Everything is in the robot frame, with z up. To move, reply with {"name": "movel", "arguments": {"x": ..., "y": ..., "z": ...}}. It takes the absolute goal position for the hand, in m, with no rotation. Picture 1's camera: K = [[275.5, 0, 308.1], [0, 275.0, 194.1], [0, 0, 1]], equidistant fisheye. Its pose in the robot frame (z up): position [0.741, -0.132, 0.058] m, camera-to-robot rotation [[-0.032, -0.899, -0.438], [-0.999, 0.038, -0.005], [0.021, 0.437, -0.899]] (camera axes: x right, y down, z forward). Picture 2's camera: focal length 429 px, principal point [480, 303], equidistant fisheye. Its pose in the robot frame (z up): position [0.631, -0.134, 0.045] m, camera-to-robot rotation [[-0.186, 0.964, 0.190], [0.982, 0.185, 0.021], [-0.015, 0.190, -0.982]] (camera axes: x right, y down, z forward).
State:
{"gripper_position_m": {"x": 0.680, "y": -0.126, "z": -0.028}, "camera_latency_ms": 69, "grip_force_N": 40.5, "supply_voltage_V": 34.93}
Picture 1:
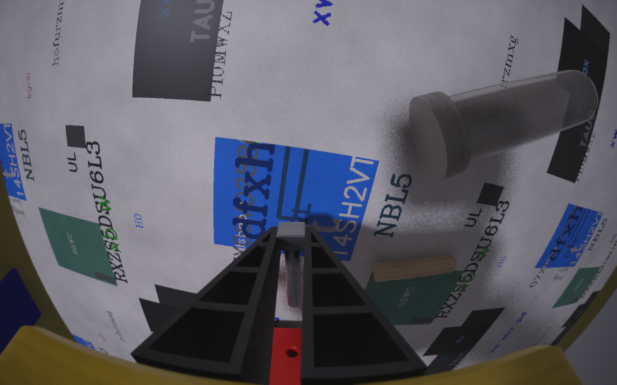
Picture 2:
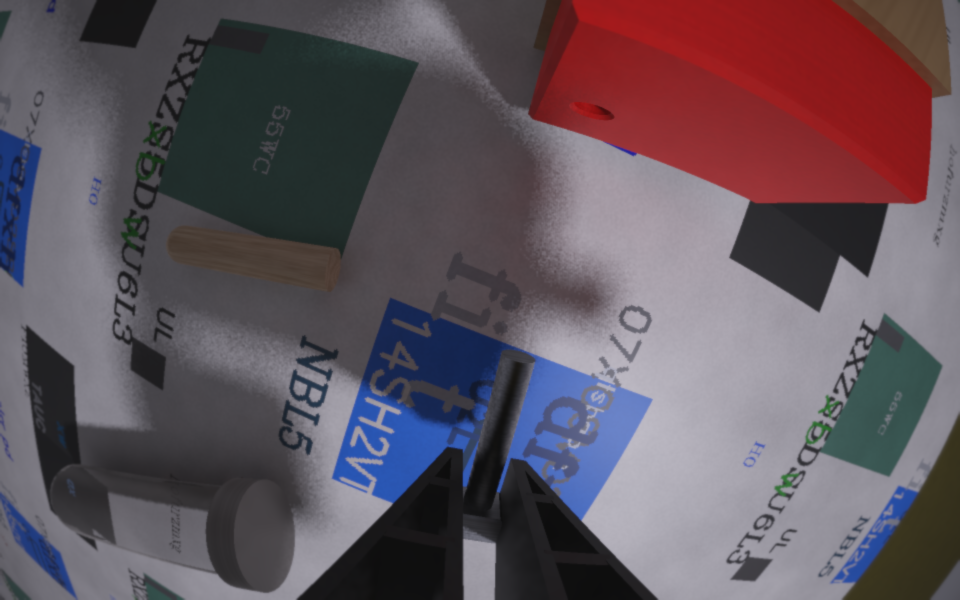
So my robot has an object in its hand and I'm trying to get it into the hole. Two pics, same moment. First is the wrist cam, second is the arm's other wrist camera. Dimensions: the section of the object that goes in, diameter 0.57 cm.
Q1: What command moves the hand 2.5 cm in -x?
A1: {"name": "movel", "arguments": {"x": 0.655, "y": -0.126, "z": -0.028}}
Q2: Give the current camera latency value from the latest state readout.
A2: 69 ms
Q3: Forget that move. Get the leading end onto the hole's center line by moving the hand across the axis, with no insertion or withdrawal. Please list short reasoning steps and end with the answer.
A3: Now at {"x": 0.680, "y": -0.126, "z": -0.028}
Move by {"x": 0.000, "y": 0.001, "z": 0.000}
x: 0.680 + 0.000 = 0.680
y: -0.126 + 0.001 = -0.125
z: -0.028 + 0.000 = -0.028
Final answer: {"name": "movel", "arguments": {"x": 0.680, "y": -0.125, "z": -0.028}}
